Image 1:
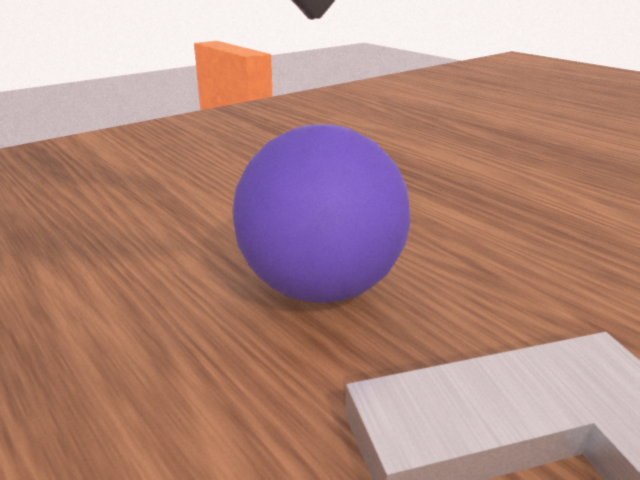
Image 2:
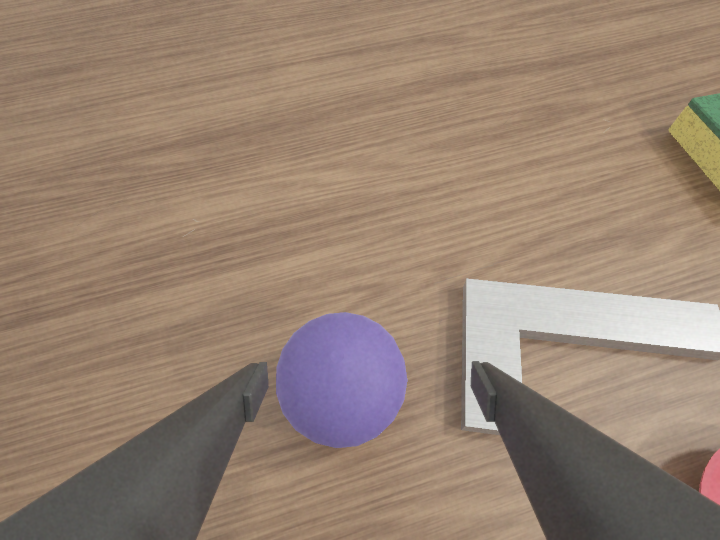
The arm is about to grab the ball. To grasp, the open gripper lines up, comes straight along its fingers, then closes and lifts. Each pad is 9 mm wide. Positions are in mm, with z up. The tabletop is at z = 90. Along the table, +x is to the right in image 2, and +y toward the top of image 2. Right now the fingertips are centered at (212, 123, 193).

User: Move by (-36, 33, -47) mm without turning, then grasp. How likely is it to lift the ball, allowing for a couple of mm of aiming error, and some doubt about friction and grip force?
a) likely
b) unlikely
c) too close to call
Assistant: b

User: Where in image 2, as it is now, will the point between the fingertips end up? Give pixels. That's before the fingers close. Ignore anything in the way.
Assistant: (286, 331)
